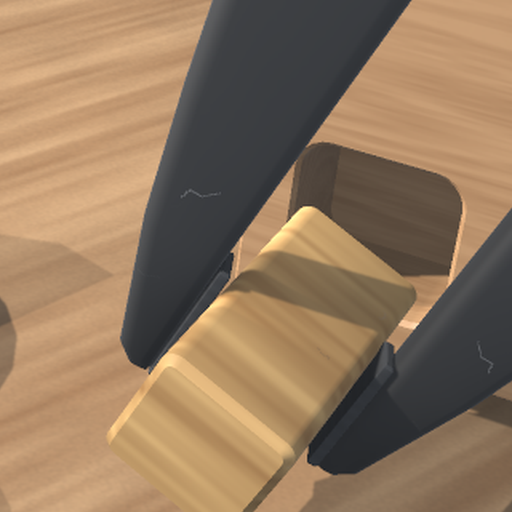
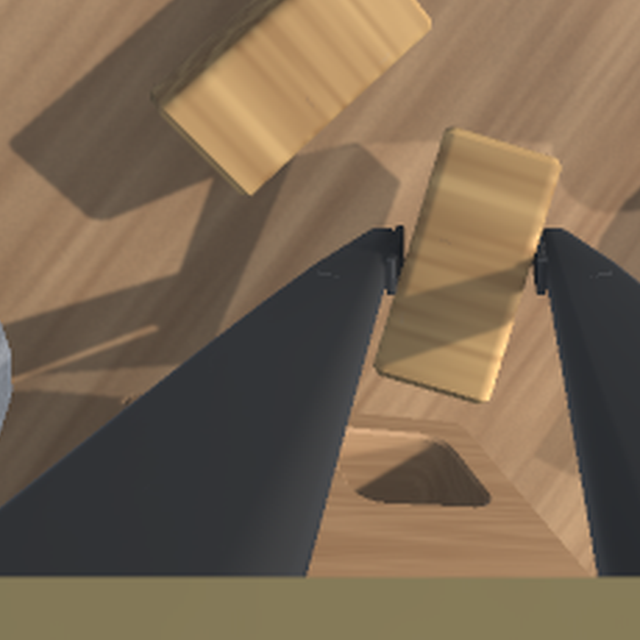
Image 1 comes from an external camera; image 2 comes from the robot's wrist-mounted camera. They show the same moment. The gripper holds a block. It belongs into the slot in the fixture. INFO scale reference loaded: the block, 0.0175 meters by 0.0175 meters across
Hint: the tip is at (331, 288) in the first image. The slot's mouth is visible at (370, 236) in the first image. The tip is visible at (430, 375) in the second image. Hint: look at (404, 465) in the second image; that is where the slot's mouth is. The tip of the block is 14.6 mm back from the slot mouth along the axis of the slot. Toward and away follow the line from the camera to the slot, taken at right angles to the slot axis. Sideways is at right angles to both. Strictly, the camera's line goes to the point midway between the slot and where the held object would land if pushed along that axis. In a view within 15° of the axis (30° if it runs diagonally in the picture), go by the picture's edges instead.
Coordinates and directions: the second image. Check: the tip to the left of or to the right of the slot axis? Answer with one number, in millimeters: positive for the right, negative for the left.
-0.1

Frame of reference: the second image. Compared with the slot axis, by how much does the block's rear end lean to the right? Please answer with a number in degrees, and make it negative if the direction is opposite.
1

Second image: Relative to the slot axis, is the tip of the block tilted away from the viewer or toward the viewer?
toward

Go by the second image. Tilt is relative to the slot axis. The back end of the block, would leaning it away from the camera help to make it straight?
No

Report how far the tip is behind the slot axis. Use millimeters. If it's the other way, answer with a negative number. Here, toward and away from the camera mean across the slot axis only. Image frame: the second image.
0.2

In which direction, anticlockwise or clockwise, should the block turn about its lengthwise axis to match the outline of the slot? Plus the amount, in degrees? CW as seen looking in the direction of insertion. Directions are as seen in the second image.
anticlockwise, 24 degrees

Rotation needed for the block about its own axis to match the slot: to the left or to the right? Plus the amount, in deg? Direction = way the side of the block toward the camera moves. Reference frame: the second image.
right, 24 degrees
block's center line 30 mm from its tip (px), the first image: (222, 418)
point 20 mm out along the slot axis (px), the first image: (315, 306)
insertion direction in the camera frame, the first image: [0.44, -0.40, 0.81]
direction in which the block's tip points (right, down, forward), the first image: [0.48, -0.43, 0.76]
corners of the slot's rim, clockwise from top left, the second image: (319, 426), (441, 436), (496, 505), (360, 499)
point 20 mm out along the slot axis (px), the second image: (440, 342)
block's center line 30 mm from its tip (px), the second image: (488, 185)
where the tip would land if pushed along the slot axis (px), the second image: (404, 464)
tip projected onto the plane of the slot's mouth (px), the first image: (370, 238)
